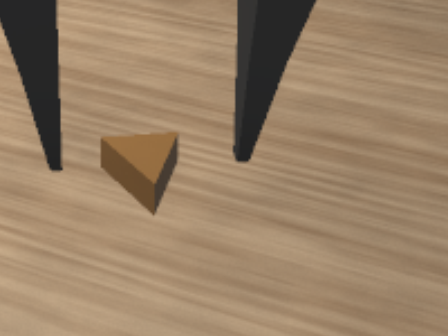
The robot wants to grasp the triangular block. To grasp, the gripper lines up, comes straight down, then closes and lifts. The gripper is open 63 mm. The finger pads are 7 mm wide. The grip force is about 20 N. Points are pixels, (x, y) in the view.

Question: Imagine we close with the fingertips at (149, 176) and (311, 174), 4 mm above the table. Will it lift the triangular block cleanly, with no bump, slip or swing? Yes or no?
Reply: No
